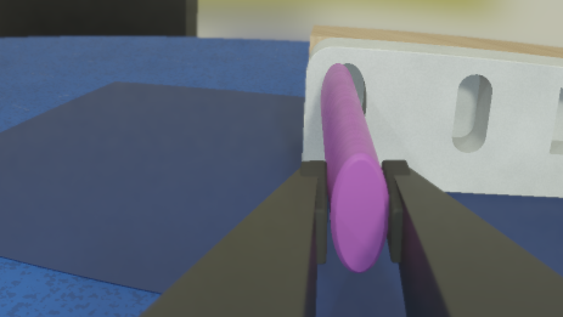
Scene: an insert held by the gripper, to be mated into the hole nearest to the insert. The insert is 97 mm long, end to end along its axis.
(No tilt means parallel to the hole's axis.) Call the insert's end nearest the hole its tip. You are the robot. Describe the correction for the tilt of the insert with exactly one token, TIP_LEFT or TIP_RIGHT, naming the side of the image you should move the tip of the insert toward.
TIP_RIGHT

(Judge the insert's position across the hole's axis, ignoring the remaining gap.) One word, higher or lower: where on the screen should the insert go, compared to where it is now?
lower

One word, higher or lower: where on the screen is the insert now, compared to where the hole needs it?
higher

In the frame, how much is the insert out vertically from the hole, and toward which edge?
2.5 mm, toward the top edge

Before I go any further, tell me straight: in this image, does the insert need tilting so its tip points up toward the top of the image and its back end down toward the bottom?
No

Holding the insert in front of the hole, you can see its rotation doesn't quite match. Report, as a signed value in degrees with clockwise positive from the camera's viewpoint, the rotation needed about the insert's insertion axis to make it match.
+4 degrees

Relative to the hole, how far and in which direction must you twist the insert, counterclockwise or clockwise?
Twist it 4° clockwise.

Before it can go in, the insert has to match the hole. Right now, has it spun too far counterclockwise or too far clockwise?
counterclockwise

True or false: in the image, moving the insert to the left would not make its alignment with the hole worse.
False

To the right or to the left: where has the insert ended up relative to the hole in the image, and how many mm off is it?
To the left, 3.1 mm
